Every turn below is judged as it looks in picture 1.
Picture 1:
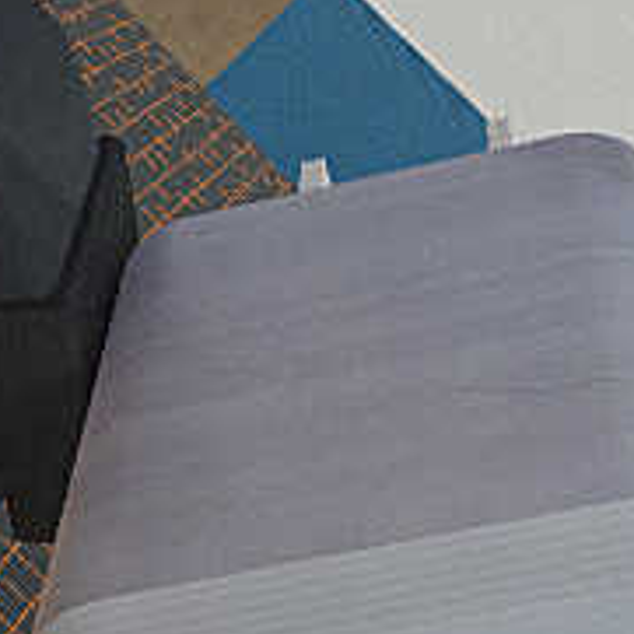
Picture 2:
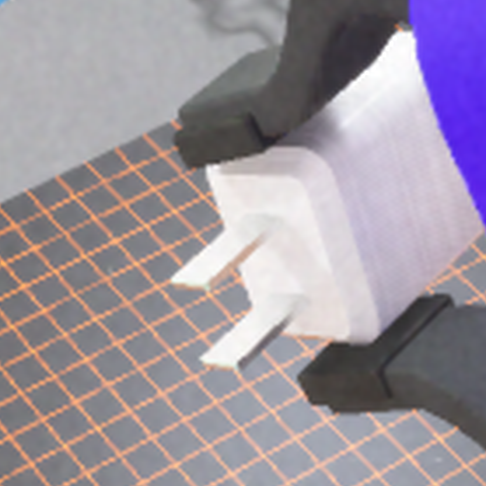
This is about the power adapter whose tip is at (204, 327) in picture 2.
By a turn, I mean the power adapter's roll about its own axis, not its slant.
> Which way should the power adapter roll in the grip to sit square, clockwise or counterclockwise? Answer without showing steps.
clockwise
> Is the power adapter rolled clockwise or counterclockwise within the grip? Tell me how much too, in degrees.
counterclockwise, 11°
